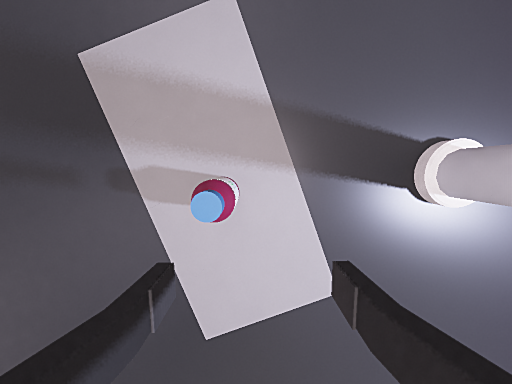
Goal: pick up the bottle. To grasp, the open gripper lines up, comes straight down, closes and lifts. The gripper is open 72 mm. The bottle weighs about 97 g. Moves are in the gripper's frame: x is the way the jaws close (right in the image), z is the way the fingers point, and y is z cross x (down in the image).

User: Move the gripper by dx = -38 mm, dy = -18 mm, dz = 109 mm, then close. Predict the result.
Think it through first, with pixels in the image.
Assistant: Open fingertips: [178, 201] and [251, 200]
Their height above the table: 81 mm
Way in: clear.
The fingers overlap it by 21 mm from their tips.
Width at the pads: 31 mm
Once gripped, the pads press on it about 30° from head-on.
Weight: about 97 g
Center of mass: [217, 197], 2 mm horizontally from the middle of where it's gripped
The pads can hold that.
Answer: It's held firmly, and lifts cleanly.

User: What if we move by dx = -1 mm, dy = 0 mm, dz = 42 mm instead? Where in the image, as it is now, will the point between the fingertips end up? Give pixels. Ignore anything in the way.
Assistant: [251, 244]

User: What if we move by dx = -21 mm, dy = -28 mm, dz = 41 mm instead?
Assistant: [220, 202]

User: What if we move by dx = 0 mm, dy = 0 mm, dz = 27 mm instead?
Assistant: [253, 254]

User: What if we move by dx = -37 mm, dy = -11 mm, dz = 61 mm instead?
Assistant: [204, 221]

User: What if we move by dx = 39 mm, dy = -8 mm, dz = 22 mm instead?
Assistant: [322, 243]

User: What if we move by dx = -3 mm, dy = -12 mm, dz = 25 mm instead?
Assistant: [249, 234]

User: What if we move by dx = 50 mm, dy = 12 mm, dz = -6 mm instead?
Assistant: [366, 311]
